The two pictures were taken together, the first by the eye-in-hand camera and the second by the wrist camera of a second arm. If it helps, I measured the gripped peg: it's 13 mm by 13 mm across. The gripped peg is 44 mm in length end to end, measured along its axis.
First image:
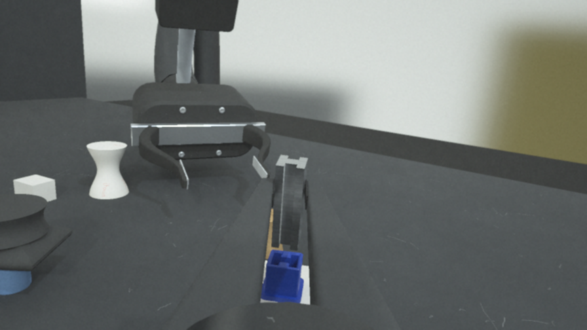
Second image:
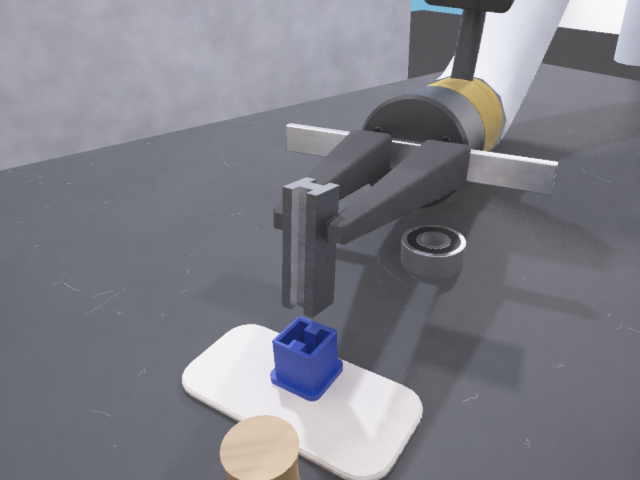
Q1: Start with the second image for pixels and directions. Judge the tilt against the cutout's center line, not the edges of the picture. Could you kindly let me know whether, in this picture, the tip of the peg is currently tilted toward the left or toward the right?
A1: The tip is tilted toward the left.
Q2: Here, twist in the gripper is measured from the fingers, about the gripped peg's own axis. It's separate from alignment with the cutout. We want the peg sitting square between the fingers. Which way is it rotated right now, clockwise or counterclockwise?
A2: Right now it's rotated clockwise, by 8°.
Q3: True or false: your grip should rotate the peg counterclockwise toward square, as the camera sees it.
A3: True
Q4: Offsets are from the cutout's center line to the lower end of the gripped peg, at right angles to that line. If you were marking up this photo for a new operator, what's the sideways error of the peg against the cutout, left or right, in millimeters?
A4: Right, 1.9 mm
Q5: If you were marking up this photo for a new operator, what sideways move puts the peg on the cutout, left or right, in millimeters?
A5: Left, 1.9 mm
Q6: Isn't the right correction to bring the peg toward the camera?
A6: Yes
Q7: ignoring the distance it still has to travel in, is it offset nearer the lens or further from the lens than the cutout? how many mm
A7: further from the lens, 2.8 mm
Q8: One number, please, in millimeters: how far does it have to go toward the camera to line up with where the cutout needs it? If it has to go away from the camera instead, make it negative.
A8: +2.8 mm
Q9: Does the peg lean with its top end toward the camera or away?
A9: away
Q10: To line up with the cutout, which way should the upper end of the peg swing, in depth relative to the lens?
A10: Toward the lens
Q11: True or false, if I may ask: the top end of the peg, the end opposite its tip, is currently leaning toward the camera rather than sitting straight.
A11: False
